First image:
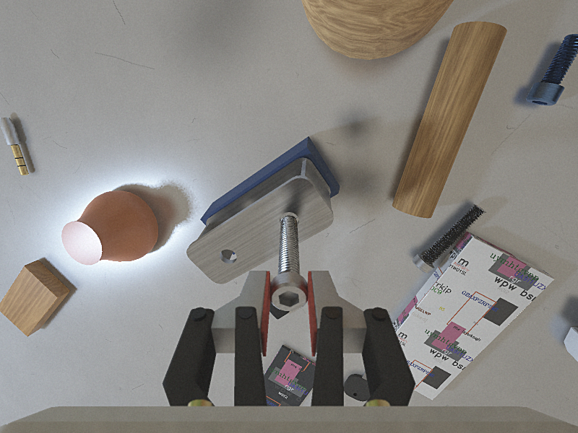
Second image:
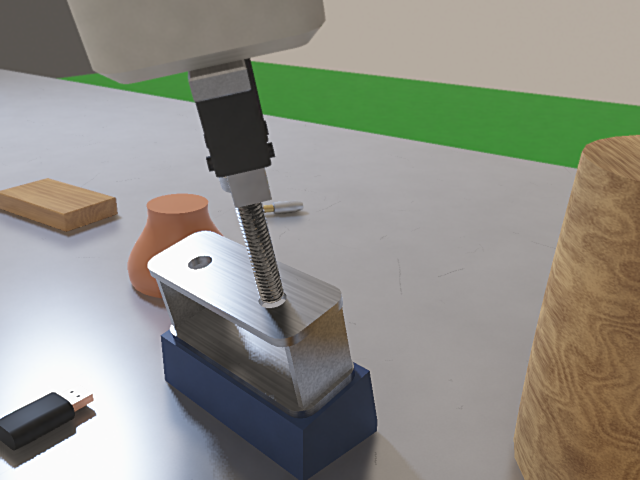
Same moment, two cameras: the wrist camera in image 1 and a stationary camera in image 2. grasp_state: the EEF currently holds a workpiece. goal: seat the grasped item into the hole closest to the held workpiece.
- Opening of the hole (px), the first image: [289, 220]
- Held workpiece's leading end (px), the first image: [288, 221]
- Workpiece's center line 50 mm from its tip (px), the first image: [288, 280]
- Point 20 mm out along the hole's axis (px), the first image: [286, 239]
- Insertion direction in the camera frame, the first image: [0.08, -0.48, 0.88]
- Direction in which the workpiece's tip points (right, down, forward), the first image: [0.00, -0.49, 0.87]
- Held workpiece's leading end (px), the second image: [272, 295]
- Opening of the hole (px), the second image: [272, 299]
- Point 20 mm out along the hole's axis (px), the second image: [262, 257]
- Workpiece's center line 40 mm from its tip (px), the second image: [250, 212]
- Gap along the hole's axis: 0.2 cm
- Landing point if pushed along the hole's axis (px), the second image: [272, 298]
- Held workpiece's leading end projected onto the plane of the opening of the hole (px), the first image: [289, 220]

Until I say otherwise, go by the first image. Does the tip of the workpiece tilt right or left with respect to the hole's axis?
Left

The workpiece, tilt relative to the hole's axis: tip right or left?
Left

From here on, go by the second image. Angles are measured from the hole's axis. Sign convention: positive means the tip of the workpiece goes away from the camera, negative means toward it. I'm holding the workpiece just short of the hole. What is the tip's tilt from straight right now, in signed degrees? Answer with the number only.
5

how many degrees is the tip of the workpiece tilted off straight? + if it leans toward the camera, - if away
-5°
